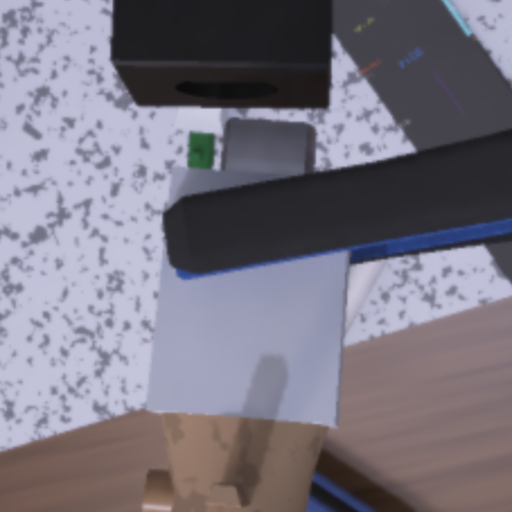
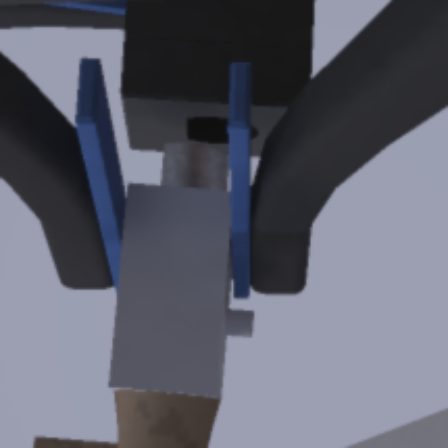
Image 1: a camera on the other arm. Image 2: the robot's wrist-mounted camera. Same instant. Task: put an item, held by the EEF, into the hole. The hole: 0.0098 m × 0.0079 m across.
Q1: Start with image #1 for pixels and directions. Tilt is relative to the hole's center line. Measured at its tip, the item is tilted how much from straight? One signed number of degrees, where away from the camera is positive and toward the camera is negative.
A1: +2°

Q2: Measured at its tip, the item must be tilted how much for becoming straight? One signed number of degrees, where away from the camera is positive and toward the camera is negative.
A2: -2°

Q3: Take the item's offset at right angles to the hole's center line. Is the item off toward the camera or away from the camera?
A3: toward the camera

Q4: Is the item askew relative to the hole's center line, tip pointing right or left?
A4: Right
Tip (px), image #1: (271,125)
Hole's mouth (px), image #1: (226,88)
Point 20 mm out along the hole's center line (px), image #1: (219,306)
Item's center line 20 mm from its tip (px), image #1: (251,349)
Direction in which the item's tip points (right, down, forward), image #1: [0.08, -0.94, 0.32]
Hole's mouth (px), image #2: (214,130)
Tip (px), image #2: (189,152)
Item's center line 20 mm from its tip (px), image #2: (172,339)
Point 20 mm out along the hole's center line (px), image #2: (204,310)
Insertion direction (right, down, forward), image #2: [0.04, -0.98, 0.17]
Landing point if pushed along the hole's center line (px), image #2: (192,117)
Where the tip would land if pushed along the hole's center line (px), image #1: (272,84)
